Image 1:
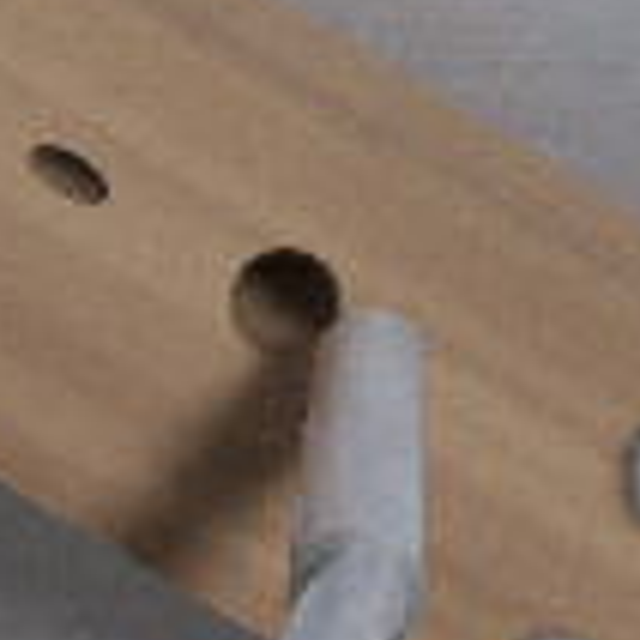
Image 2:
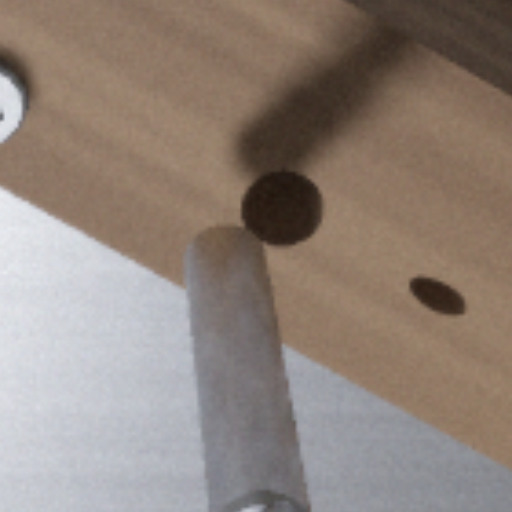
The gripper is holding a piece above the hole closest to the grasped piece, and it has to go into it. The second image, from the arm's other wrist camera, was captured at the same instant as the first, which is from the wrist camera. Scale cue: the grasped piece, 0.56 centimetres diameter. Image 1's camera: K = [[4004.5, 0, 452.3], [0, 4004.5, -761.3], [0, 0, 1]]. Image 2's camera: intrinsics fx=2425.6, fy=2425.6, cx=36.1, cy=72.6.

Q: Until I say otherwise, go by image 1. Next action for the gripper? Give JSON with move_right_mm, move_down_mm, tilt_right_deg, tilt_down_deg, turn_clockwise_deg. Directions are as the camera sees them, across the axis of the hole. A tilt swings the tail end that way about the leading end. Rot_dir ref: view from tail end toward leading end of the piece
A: {"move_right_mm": -4.5, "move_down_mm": -0.5, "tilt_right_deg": 1, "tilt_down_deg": 0, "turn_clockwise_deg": 0}
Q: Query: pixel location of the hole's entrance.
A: (284, 304)
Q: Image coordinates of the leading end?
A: (370, 360)
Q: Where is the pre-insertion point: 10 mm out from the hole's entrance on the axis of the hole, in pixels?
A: (281, 356)
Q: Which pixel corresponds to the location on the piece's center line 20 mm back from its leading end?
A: (361, 483)
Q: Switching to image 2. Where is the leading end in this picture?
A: (224, 258)
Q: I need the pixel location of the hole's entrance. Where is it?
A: (282, 209)
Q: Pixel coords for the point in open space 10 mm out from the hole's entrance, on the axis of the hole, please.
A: (290, 270)
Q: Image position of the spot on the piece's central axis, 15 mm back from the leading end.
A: (239, 362)
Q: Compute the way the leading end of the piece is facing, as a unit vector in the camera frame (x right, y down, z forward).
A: [0.01, -0.36, 0.93]
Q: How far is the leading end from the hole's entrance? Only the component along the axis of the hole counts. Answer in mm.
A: 9.2 mm
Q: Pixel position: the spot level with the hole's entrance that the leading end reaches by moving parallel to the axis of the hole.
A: (220, 202)
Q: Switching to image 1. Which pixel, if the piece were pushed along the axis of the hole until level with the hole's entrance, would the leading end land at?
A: (369, 312)
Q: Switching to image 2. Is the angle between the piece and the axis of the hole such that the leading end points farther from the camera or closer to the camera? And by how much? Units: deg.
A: 0 deg
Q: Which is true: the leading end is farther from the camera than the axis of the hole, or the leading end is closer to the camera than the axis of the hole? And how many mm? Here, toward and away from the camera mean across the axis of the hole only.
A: 1.0 mm closer
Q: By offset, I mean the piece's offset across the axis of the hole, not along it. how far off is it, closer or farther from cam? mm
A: closer, 1.0 mm
